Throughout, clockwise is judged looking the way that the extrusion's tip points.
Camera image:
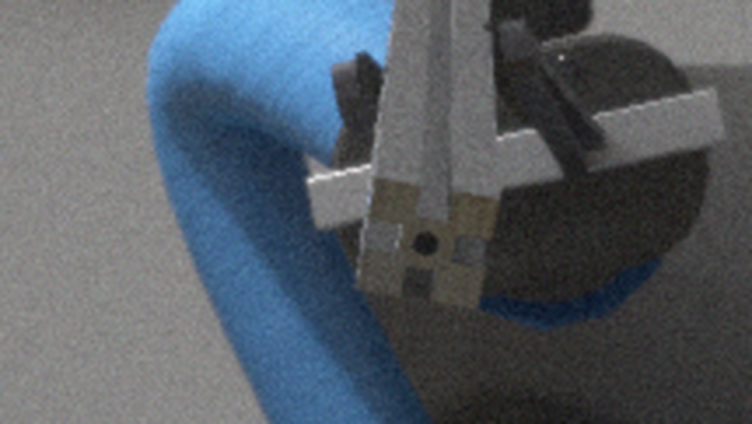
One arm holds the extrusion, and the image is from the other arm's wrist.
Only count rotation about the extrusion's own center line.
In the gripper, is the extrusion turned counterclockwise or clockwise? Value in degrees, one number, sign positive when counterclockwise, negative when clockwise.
24
